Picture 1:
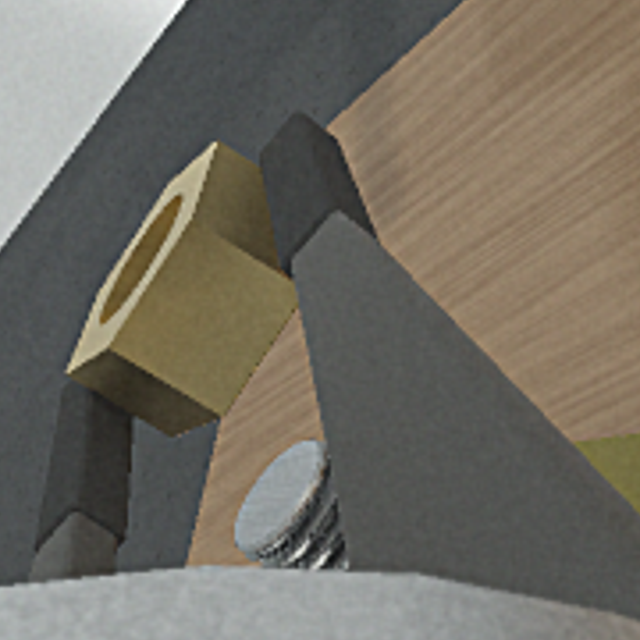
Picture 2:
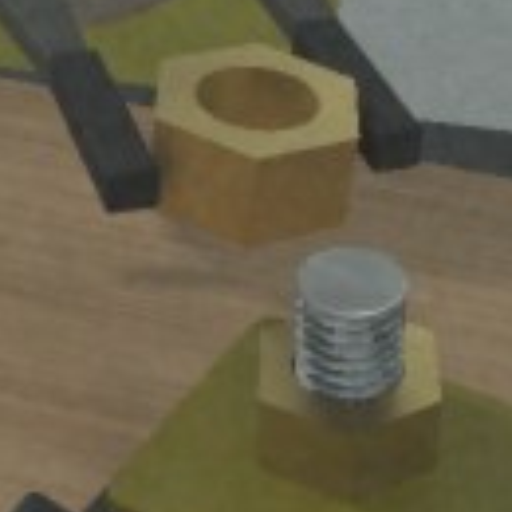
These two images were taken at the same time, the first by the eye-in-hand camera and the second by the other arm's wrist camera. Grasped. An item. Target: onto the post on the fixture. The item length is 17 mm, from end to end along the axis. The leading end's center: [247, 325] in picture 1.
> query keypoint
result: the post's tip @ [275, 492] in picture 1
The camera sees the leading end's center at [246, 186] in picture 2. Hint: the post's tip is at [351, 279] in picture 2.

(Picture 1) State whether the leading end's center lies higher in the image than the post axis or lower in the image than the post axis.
Higher
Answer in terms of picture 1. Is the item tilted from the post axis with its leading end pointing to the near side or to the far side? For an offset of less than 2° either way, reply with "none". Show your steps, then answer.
If it were straight, the item would be seen about 75° from end-on
It's seen about 76° from end-on
Its rear end leans 76 - 75 = 1° to the far side, so its leading end points to the near side
Answer: none
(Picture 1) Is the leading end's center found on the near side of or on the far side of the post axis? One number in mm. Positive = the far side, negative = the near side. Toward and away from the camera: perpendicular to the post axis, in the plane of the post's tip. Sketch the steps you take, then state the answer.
Picture 1: leading end at [247, 325], post at [275, 492]
Picture 2: leading end at [246, 186], post at [351, 279]
Let g be the gap along the axis, d the offset away from picture 1's camera, and s the offset downward in picture 1
s ≈ -15.7 mm
In picture 1 it looks 16.2 mm out along the axis: 0.94 g + 0.35 d + 0.02 s = 16.2
In picture 2 it looks 14.5 mm out along the axis: 0.78 g - 0.47 d + 0.41 s = 14.5
Solving: g = 21.1 mm, d = -9.5 mm
Answer: -9.5
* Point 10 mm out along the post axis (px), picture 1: [222, 451]
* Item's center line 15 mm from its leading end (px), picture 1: [153, 266]
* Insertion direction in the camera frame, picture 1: [0.76, 0.62, 0.19]
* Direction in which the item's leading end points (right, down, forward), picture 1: [0.84, 0.52, 0.17]
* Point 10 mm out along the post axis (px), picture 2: [353, 233]
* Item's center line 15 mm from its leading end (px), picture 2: [256, 108]
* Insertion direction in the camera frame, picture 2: [-0.01, 0.81, 0.59]
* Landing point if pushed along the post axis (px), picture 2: [246, 286]
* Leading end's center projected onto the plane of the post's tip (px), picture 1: [364, 419]
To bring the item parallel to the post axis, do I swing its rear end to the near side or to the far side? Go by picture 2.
Near side
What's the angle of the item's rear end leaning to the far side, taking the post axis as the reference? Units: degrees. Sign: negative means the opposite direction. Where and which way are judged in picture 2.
3
